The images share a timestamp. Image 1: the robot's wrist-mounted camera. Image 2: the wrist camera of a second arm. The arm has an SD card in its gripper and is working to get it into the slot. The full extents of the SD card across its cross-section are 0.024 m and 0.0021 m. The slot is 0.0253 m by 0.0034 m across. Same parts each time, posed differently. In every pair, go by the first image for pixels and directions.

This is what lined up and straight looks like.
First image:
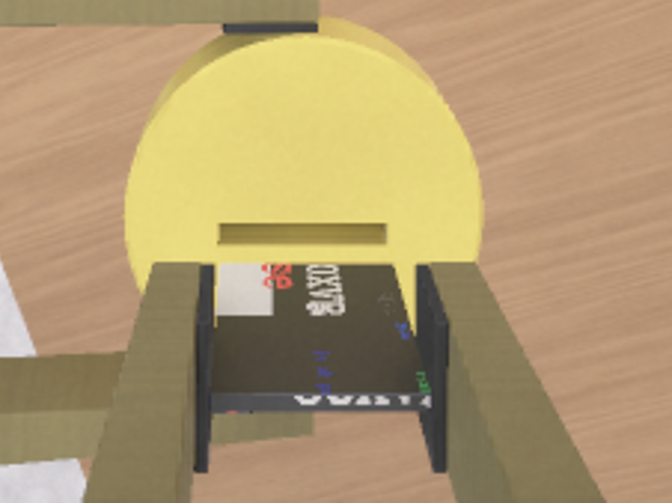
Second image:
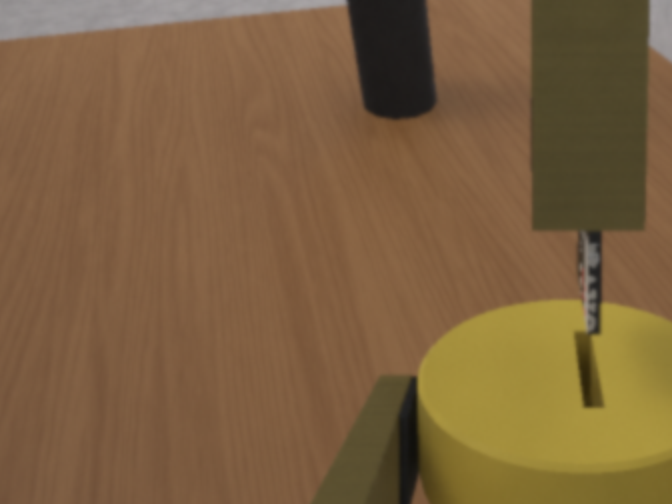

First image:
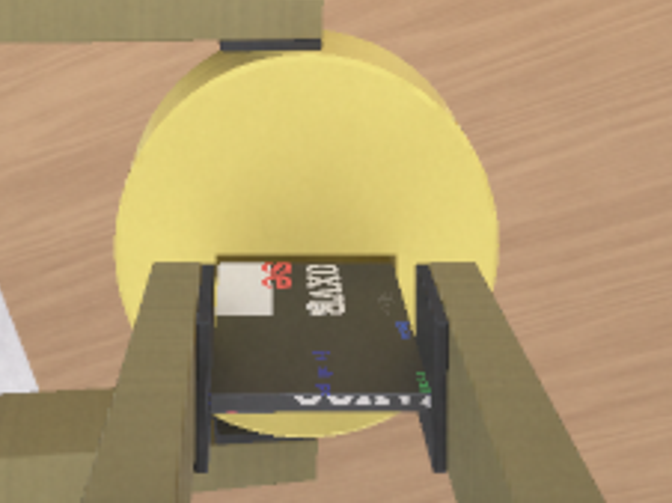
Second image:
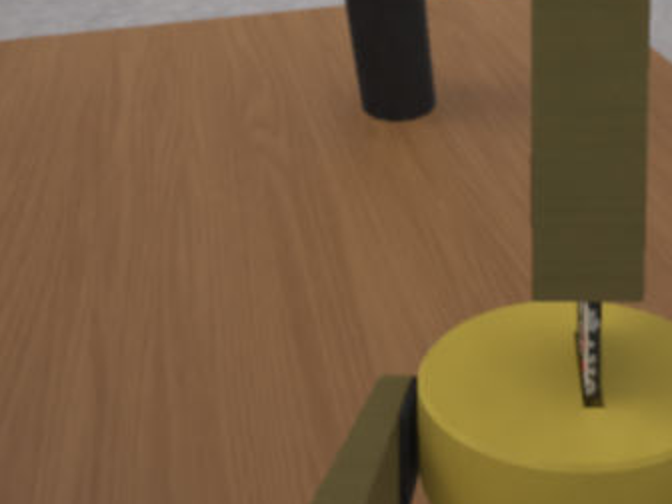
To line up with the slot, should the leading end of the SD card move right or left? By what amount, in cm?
0.00 cm

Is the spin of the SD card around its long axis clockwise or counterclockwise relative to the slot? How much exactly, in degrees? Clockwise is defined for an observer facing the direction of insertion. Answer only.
0°

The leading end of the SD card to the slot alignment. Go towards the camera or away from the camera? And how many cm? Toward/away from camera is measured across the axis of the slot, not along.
0.00 cm

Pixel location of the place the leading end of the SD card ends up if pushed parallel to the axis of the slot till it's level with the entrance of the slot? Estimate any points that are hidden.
(306, 266)

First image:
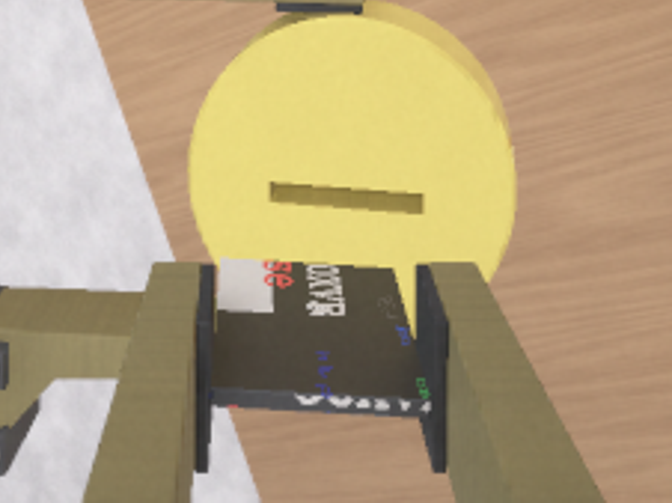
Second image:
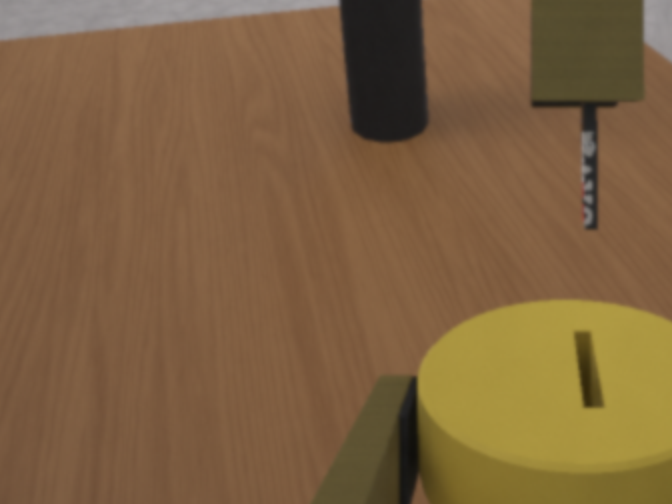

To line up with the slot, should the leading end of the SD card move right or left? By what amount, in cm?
Right, 0.23 cm

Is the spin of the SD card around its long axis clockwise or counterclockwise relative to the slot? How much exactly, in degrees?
Clockwise, 3°

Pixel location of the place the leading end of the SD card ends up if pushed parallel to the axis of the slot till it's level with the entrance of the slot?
(331, 196)

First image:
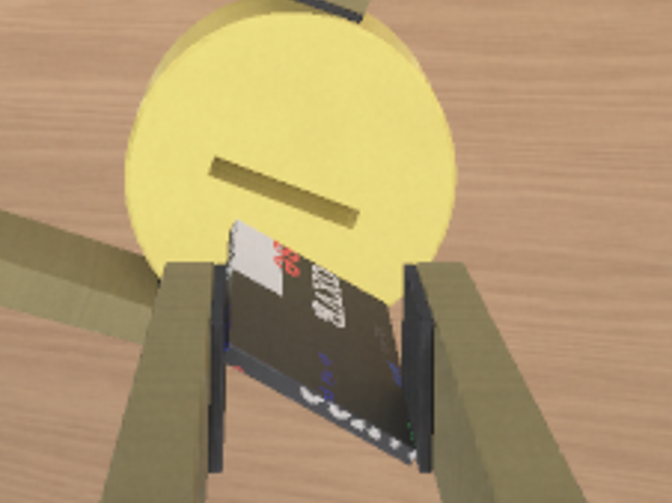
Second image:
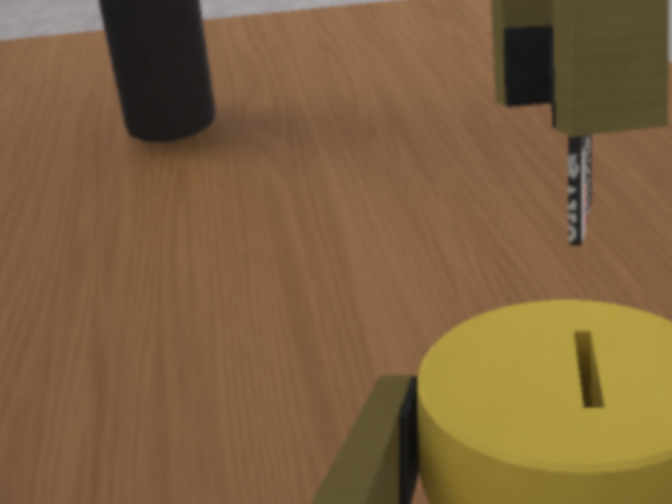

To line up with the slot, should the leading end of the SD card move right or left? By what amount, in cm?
Left, 0.29 cm

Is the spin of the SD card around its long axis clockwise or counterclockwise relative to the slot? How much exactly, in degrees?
Clockwise, 9°

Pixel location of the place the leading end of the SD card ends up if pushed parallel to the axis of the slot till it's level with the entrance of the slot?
(302, 192)
